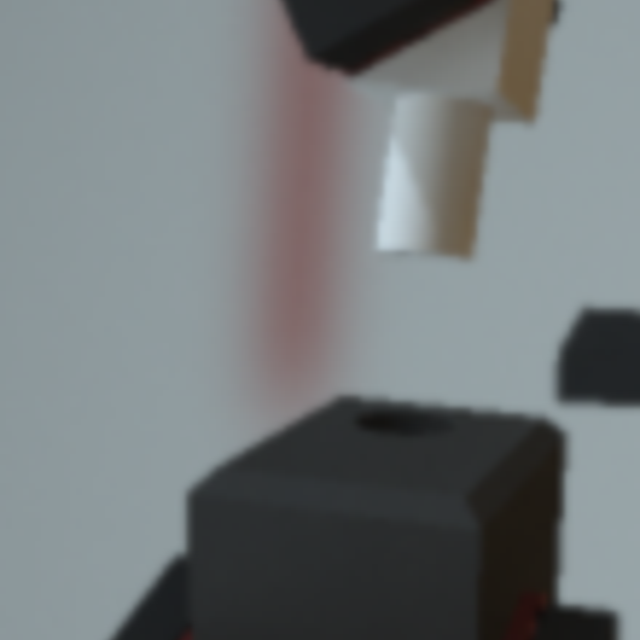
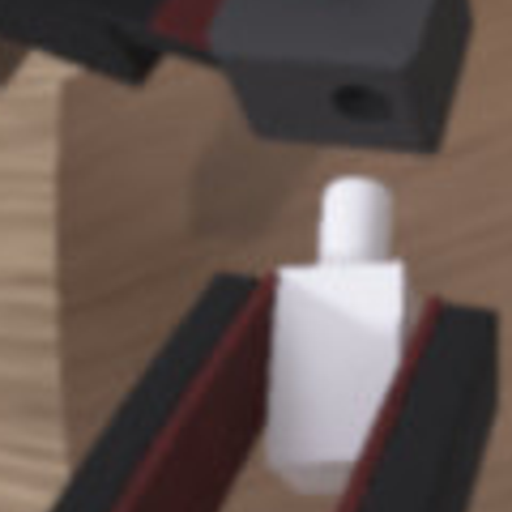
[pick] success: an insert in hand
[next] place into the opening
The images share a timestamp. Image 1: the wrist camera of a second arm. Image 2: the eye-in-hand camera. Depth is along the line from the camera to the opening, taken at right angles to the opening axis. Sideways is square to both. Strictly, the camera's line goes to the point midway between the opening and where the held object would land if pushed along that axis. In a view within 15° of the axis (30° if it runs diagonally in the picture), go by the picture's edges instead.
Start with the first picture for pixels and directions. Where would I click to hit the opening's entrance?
x=406, y=421
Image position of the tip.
x=424, y=255
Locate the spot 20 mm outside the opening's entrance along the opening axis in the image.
x=421, y=150
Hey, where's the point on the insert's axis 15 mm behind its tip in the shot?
x=451, y=59
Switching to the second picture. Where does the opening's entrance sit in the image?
x=361, y=106
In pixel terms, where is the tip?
x=358, y=196
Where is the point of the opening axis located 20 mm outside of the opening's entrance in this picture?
x=316, y=257
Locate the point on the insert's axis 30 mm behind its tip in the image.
x=346, y=462
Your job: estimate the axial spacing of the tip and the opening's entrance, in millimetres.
12 mm
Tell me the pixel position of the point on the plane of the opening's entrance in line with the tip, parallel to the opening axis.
x=385, y=107
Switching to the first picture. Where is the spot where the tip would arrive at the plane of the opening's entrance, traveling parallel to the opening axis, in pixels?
x=416, y=413
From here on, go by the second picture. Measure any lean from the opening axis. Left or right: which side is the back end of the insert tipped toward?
Right
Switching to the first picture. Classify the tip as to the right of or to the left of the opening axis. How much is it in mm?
Right, 1 mm
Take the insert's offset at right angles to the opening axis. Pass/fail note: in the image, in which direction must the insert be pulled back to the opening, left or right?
Left
